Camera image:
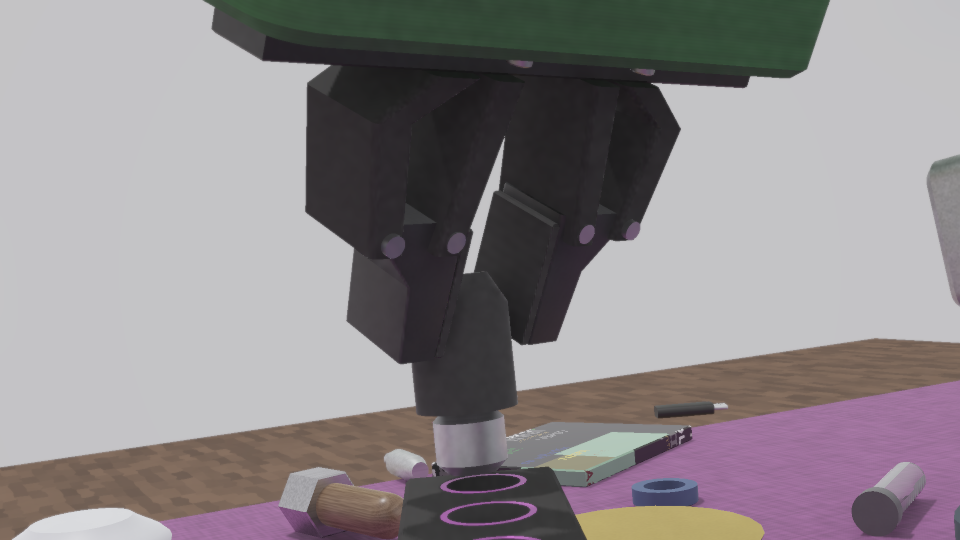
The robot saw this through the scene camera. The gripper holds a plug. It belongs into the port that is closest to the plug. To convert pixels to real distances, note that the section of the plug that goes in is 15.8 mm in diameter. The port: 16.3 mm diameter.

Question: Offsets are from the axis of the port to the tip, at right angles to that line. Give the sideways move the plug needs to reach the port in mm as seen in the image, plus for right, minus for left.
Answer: +2 mm

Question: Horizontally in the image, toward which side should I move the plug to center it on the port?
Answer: The right.

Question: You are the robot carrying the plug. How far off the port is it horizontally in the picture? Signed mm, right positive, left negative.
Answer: -2 mm

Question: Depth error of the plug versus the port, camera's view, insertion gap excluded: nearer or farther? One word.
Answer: farther

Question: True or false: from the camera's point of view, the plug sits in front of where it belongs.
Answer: False

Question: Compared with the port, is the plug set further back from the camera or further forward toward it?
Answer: Further back
